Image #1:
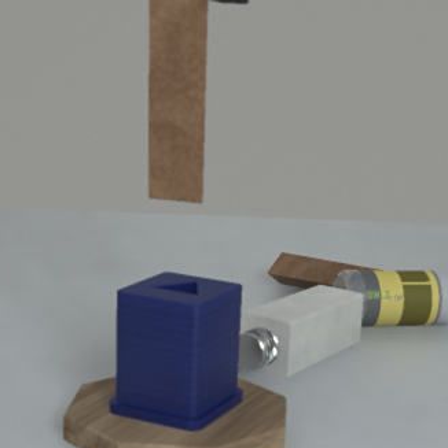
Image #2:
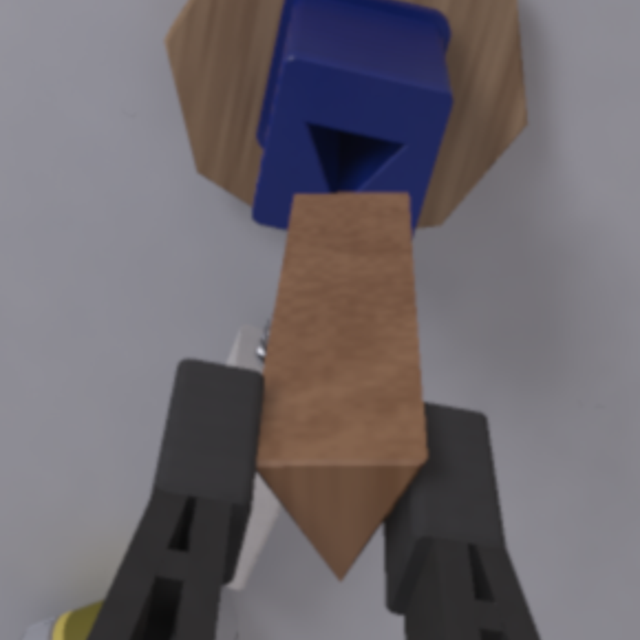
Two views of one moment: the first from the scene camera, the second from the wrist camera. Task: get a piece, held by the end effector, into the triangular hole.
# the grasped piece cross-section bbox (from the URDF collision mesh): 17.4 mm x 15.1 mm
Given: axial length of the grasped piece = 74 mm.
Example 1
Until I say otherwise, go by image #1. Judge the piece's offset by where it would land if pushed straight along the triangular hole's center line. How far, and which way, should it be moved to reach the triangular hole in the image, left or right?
1 mm right

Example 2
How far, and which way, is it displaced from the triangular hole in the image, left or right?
1 mm left

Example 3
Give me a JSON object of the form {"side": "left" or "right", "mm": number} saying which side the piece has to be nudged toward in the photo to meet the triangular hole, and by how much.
{"side": "right", "mm": 1}

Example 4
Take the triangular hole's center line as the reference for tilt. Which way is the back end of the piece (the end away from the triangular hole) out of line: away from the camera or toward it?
Toward it

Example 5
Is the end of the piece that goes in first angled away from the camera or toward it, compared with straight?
away

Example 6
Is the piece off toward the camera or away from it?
toward
